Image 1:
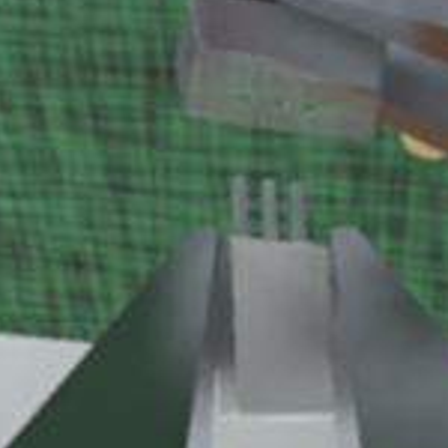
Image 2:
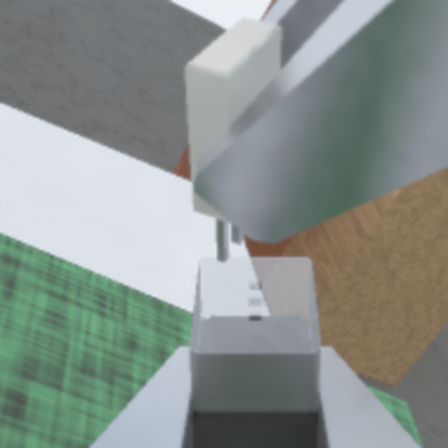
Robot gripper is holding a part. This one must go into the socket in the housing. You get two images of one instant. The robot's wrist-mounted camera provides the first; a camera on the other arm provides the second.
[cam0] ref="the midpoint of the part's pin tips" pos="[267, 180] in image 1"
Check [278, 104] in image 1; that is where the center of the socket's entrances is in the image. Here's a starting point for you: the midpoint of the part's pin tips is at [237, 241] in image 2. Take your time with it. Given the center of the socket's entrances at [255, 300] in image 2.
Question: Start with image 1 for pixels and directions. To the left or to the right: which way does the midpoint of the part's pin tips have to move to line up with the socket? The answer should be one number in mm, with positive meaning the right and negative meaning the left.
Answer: -0.2
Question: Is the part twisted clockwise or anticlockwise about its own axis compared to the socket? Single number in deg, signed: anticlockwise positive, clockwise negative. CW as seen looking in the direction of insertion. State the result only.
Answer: -28
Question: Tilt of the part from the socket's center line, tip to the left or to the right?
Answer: left
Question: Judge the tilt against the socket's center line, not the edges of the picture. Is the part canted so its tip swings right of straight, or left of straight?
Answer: Left
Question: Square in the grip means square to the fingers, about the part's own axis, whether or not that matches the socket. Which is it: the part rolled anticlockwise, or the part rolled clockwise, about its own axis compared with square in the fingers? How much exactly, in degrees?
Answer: clockwise, 27 deg
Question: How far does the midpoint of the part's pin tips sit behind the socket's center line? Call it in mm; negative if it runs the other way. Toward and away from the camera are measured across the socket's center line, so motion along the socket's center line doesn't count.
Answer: 2.0
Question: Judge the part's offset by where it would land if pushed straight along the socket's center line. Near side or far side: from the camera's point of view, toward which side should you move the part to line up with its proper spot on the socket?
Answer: Near side
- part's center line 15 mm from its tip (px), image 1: [275, 317]
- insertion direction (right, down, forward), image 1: [0.14, -0.92, 0.37]
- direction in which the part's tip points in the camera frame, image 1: [-0.06, -0.92, 0.38]
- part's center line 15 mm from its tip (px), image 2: [236, 132]
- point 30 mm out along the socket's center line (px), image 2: [255, 57]
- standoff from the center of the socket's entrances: 8.2 mm
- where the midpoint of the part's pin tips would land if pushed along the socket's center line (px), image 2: [238, 300]
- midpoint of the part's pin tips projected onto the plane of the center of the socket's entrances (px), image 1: [278, 111]
